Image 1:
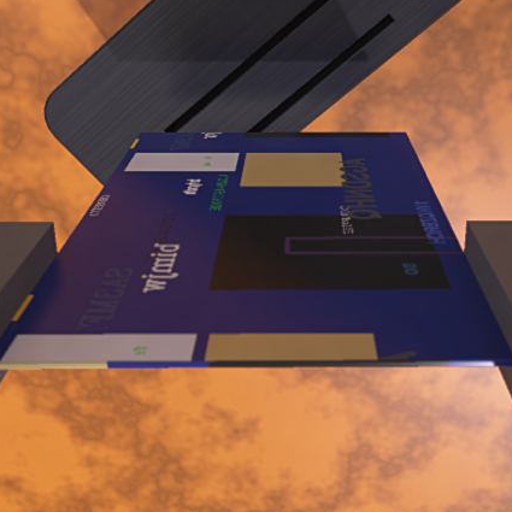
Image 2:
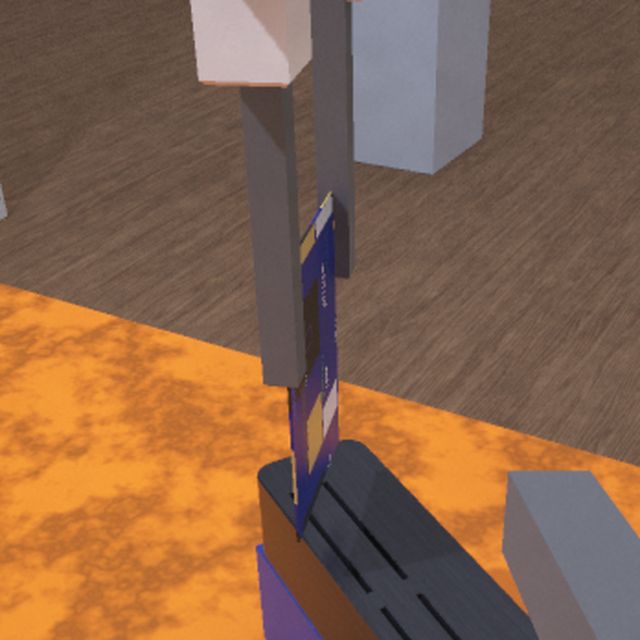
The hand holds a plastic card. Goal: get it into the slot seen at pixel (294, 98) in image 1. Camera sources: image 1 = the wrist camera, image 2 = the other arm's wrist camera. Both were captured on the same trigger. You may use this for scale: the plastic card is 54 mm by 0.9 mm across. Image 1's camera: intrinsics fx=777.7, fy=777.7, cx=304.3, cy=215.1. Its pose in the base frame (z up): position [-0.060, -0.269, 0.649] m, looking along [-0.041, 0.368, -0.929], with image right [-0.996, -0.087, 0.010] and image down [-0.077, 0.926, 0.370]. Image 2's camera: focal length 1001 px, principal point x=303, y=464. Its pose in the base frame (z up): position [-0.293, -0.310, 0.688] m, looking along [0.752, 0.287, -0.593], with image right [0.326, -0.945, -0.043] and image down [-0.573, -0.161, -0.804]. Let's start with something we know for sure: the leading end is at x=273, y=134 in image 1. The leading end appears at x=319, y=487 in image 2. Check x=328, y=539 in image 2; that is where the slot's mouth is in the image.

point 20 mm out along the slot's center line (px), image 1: x=294, y=121
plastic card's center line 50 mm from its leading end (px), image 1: x=264, y=228
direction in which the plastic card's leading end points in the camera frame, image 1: [-0.01, -0.37, 0.93]
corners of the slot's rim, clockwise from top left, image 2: x=289, y=494, x=294, y=492, x=372, y=589, x=366, y=592
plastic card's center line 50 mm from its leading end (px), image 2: x=313, y=348
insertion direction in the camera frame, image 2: [0.04, 0.80, 0.59]
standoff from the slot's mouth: 17 mm
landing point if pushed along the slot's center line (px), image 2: x=321, y=529
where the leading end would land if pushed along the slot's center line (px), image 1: x=275, y=113

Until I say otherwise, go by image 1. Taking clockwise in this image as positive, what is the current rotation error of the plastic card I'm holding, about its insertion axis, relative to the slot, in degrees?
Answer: +40°

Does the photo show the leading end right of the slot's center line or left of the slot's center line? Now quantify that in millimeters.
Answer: left, 4 mm

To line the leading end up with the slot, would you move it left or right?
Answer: right

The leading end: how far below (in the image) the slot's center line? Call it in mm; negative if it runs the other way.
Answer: 3

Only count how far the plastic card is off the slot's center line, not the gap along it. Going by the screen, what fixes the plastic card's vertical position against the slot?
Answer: Bring it higher
